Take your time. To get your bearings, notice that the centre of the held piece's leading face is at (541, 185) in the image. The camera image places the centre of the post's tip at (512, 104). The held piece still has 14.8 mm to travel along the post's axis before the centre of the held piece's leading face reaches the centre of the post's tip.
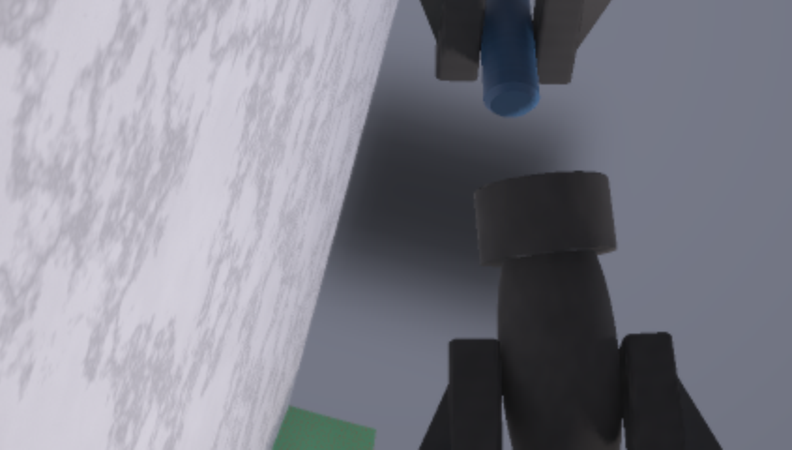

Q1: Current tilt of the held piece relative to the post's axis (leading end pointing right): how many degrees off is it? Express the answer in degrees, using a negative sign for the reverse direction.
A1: -2

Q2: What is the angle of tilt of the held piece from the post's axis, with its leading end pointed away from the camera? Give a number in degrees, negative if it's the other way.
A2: -22

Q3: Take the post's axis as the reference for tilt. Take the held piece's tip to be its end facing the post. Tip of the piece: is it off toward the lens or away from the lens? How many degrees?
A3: Toward the lens, 22°

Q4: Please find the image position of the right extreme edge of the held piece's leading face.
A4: (608, 177)

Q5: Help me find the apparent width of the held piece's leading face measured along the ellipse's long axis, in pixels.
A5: 135 px

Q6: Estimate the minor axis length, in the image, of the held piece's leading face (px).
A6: 23 px

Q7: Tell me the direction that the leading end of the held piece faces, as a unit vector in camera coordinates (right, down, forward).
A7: [-0.08, -0.92, 0.38]

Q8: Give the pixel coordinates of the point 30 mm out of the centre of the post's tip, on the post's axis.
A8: (524, 280)

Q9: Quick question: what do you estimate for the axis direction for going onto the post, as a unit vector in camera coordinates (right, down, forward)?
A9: [0.00, -0.72, 0.69]

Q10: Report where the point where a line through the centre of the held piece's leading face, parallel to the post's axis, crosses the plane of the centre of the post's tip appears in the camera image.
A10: (533, 103)

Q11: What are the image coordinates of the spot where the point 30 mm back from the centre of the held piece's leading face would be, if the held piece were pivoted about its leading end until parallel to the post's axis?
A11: (556, 381)
